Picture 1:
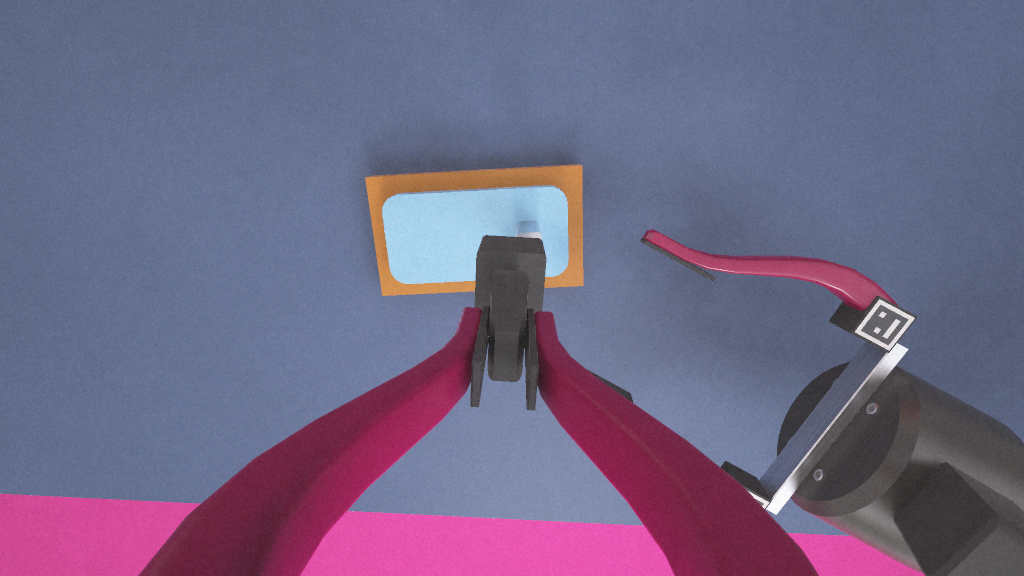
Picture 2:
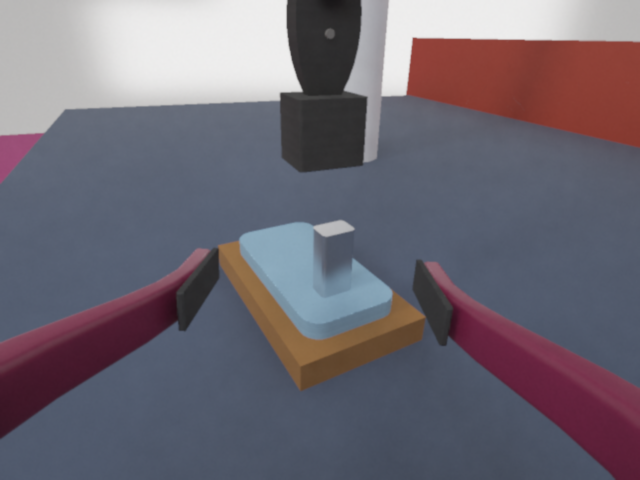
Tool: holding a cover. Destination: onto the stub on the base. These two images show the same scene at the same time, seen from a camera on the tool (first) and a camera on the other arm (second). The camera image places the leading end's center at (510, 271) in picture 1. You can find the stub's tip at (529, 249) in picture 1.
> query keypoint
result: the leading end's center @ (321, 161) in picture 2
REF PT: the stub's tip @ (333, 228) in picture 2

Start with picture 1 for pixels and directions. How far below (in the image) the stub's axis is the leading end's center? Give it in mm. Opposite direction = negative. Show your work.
Leading end at (510, 271), stub at (529, 249)
Gap along the axis ≈ 25.9 mm
Pushed straight on, it lands at (511, 255)
Its miss has a component of 5.2 px down in the image
Scale that way ≈ 2.29 px/mm
Offset = 5.2 / 2.29 = 2.3 mm
Answer: +2.3

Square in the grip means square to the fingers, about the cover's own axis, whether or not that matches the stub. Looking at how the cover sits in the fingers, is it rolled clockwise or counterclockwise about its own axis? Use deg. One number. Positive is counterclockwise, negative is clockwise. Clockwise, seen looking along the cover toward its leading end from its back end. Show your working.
Across its leading end, its midline runs from (480, 269) to (540, 273)
Square in the fingers, that would run from (480, 269) to (540, 273)
So it's rolled about 0°
Answer: 0

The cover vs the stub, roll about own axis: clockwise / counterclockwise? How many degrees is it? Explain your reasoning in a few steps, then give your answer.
Across its leading end, its midline runs from (480, 269) to (540, 273)
Matched to the stub, that would run from (481, 272) to (540, 269)
So it's rolled about 6° clockwise
Answer: clockwise, 6°

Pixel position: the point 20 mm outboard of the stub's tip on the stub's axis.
(531, 261)

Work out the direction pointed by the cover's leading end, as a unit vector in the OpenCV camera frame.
[0.01, -0.30, 0.95]

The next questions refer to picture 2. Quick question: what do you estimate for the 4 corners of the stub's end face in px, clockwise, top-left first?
(311, 226), (342, 219), (356, 229), (324, 237)

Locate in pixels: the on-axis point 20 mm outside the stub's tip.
(335, 181)

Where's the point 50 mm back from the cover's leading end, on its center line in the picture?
(323, 15)

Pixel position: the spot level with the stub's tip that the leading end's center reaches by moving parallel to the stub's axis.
(320, 221)

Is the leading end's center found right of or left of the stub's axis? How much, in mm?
left, 5.7 mm

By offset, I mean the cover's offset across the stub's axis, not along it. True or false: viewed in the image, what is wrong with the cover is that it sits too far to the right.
False
